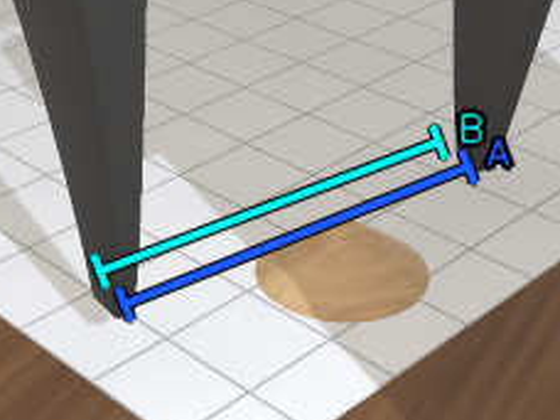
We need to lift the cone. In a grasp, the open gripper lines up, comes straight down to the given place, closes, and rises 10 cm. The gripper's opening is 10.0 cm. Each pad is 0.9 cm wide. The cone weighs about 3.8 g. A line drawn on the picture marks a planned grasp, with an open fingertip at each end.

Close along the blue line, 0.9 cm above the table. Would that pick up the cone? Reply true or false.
false
